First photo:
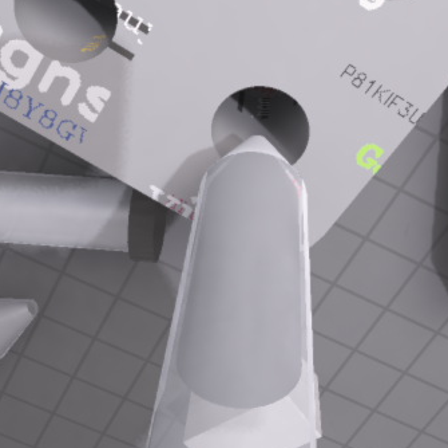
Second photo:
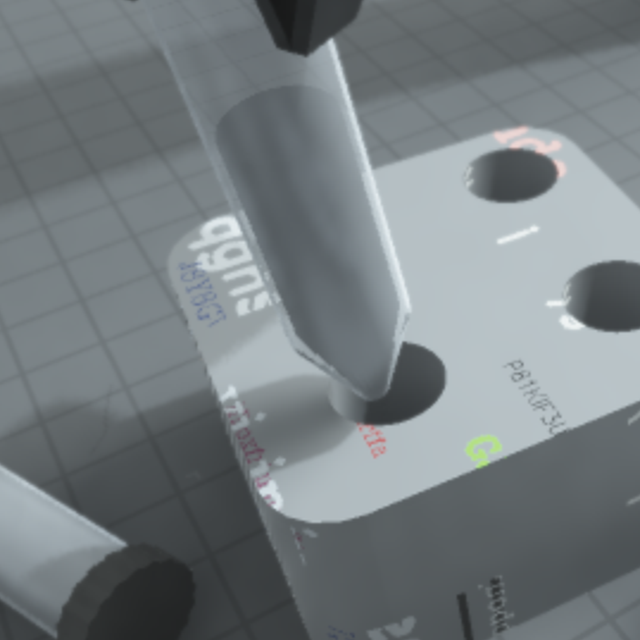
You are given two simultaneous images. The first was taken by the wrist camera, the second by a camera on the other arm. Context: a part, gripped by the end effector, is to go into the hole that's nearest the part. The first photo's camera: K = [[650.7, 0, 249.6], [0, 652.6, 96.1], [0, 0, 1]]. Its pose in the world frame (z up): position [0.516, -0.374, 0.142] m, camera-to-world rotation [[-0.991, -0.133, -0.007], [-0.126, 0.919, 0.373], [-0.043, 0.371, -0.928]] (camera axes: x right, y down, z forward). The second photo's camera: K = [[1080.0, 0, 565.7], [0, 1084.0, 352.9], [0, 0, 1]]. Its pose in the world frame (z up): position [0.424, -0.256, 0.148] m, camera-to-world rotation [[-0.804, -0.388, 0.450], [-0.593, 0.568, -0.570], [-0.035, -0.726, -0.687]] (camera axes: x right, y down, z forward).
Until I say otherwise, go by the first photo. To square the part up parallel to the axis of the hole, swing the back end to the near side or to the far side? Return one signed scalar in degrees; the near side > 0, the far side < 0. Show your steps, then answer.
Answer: If it were straight, the part would be seen about 26° from end-on
It's seen about 32° from end-on
Its back end leans 32 - 26 = 6° to the far side, so its tip points to the near side
Answer: 6
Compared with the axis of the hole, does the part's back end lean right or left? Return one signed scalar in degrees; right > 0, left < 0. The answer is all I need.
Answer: 0
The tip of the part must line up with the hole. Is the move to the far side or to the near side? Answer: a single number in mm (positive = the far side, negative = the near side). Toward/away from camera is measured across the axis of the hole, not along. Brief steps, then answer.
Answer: The first photo: tip at (257, 145), hole at (260, 132)
The second photo: tip at (374, 389), hole at (387, 381)
Let g be the gap along the axis, d the offset away from the first photo's camera, and s the offset to the right in the first photo
s ≈ -0.4 mm
In the first photo it looks 2.3 mm out along the axis: 0.42 g + 0.91 d = 2.3
In the second photo it looks -0.6 mm out along the axis: 0.72 g - 0.47 d - 0.51 s = -0.6
Solving: g = 0.4 mm, d = 2.3 mm
Answer: -2.3
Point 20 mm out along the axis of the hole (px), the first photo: (256, 190)
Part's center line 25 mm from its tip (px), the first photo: (249, 241)
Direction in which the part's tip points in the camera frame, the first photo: [0.05, -0.47, 0.88]
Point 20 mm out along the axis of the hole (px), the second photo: (364, 273)
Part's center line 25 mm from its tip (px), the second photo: (327, 261)
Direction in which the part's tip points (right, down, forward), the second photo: [0.10, 0.66, 0.75]
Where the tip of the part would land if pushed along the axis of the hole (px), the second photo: (374, 391)
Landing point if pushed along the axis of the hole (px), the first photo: (257, 144)
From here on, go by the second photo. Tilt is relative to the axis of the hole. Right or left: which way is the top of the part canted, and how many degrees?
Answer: Left, 5 degrees
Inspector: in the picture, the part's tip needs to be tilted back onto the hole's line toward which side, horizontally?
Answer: Left
